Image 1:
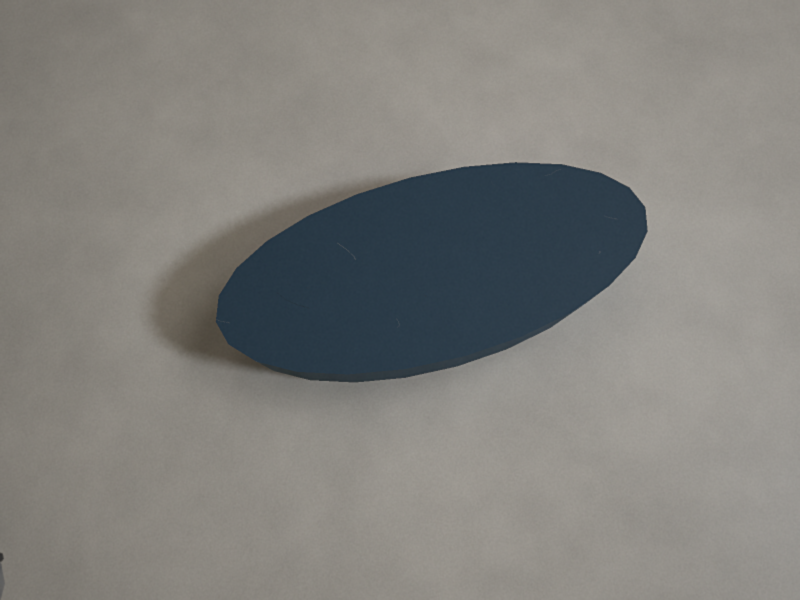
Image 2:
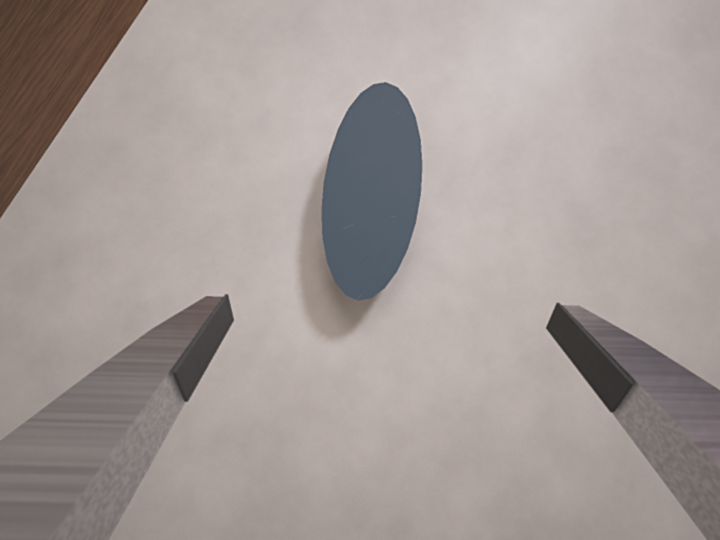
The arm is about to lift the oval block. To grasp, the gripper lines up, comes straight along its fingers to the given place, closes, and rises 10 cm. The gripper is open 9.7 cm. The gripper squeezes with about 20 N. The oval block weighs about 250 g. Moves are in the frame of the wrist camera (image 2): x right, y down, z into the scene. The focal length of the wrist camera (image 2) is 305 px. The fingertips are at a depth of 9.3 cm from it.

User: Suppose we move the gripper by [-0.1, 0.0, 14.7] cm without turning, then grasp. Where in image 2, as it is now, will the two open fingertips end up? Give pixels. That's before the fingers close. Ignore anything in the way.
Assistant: [309, 284] and [432, 287]

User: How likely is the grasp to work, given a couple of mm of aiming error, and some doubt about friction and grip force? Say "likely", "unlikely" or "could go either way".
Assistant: unlikely
